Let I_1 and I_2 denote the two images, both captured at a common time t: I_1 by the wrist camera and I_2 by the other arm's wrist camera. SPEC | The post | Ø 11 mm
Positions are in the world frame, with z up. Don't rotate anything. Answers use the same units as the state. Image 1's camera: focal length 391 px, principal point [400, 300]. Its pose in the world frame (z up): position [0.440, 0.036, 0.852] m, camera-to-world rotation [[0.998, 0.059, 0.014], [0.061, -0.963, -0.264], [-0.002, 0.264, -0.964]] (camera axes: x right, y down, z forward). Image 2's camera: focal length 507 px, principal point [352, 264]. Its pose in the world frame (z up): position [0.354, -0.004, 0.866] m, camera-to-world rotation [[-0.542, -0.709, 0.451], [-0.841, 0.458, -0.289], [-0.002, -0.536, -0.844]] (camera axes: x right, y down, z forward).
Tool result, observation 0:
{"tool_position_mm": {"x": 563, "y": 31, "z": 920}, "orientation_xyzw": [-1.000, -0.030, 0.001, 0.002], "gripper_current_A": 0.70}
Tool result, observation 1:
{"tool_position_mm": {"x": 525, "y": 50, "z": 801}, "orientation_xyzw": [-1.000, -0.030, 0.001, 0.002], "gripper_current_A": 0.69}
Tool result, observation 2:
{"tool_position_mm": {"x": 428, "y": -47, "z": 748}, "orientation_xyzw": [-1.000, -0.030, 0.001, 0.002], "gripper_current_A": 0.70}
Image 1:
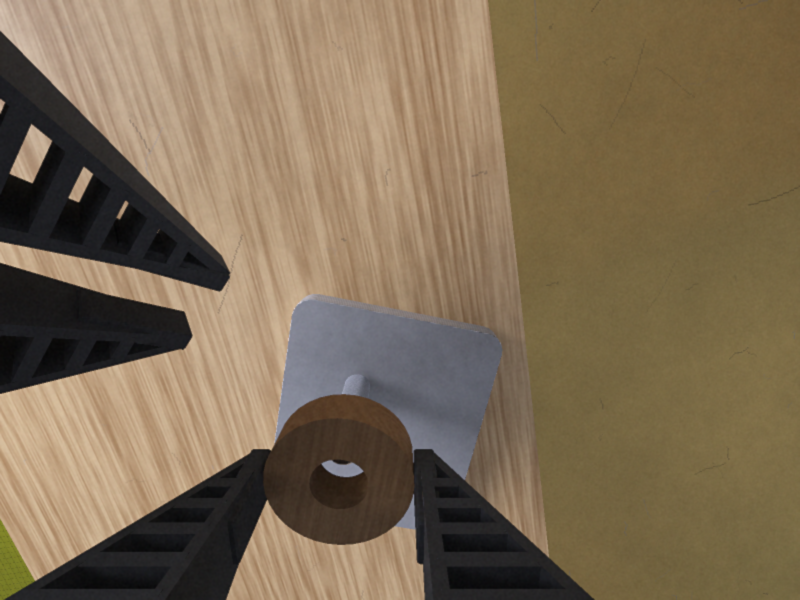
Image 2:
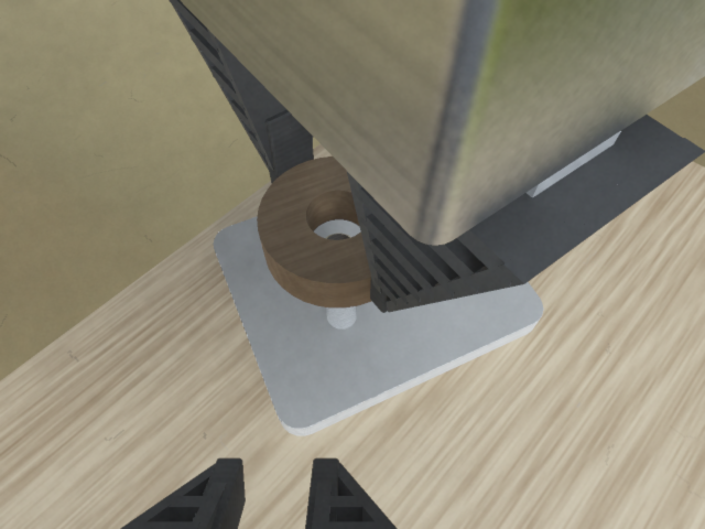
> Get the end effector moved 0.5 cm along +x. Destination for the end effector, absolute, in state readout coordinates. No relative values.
{"x": 433, "y": -47, "z": 748}
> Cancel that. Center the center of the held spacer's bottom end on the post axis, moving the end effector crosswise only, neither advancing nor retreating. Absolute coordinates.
{"x": 427, "y": -46, "z": 748}
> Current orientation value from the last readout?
[-1.000, -0.030, 0.001, 0.002]
